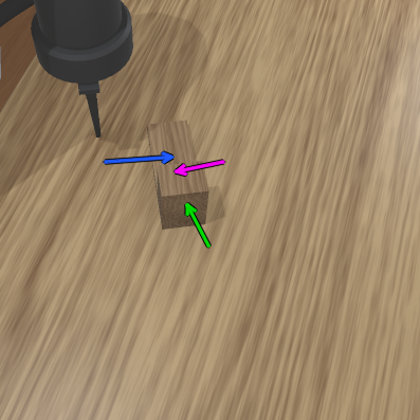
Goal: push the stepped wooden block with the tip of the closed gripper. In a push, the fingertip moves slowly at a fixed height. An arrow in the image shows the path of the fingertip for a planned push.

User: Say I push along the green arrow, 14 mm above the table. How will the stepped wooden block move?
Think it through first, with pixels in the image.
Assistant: The push goes from (208, 245) to (187, 205).
In the image, it goes mostly up.
The center of mass is at (178, 183). Projected to the push's height, it's at (178, 188).
The push's line passes through the center of mass.
Pushing up, through the center of mass, slides it with almost no turn.
Answer: It slides along with almost no turn.
